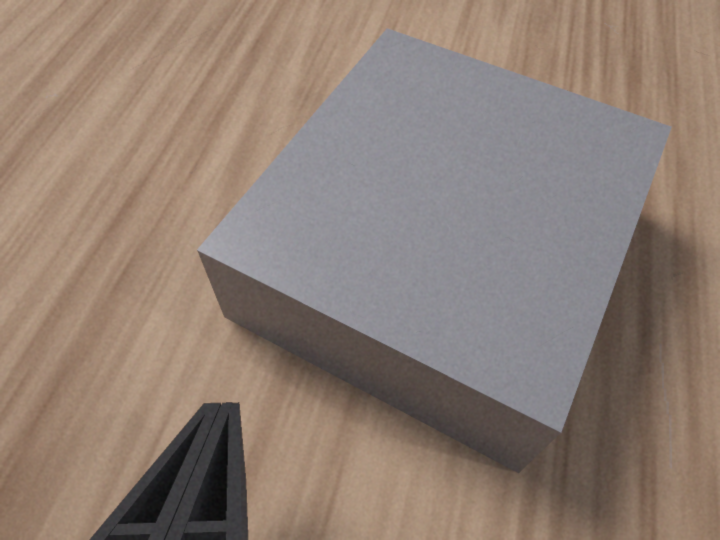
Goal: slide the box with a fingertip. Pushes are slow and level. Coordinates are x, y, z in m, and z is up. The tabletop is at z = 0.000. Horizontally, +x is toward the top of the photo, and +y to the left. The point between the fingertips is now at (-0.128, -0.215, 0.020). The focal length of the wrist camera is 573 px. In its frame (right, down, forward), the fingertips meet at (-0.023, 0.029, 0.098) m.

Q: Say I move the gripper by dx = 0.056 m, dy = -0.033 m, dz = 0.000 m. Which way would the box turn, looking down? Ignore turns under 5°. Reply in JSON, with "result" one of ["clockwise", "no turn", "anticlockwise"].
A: {"result": "clockwise"}
